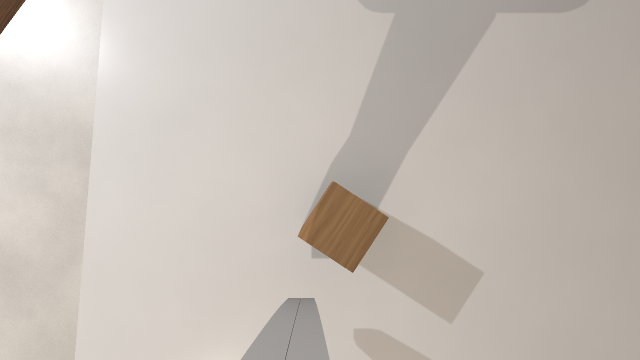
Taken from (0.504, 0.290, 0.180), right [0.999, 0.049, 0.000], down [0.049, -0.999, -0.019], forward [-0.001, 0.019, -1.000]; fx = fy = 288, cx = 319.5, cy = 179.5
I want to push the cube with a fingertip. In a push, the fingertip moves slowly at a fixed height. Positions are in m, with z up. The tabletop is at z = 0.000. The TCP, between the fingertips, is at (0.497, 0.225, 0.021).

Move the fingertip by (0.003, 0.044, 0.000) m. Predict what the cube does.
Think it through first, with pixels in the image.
The push goes from (301, 304) to (311, 223).
In the image, it goes mostly up.
The center of mass is at (340, 222).
The push's line passes left of the center of mass.
Pushing up, left of the center of mass, turns it clockwise.
Answer: It slides, and turns clockwise by about 35° (seen from above).
